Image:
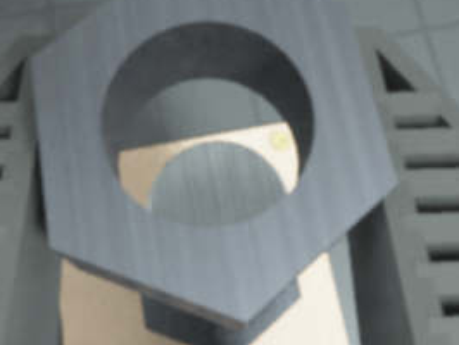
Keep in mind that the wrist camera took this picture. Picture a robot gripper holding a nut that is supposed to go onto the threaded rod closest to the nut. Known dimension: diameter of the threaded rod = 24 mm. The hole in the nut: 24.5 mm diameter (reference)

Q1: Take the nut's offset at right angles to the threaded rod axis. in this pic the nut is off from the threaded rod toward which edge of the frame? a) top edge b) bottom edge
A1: a
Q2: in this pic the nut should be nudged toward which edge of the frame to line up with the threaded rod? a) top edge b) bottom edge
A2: b
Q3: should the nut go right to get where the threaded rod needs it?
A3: yes
